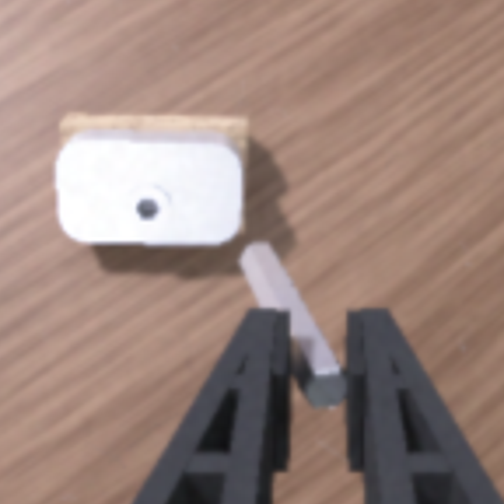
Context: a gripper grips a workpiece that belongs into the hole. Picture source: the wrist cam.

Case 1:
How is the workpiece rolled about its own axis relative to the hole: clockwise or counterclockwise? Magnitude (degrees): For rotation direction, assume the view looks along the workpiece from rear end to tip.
Unclear from this view: probably between 15 degrees clockwise and 19 degrees counterclockwise. A closer look or another angle would help.
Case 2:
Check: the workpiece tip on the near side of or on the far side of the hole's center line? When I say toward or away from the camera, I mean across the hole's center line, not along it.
near side
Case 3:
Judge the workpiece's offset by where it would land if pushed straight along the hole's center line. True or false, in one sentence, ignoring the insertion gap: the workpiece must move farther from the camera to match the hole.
True, it must move farther from the camera.
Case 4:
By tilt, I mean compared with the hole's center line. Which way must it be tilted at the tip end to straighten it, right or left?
right
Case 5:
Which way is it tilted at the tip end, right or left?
left
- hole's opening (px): (147, 209)
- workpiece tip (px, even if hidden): (258, 258)
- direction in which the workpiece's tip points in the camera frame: [-0.27, -0.24, 0.93]
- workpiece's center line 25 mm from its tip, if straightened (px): (263, 315)
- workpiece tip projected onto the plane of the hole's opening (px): (249, 149)
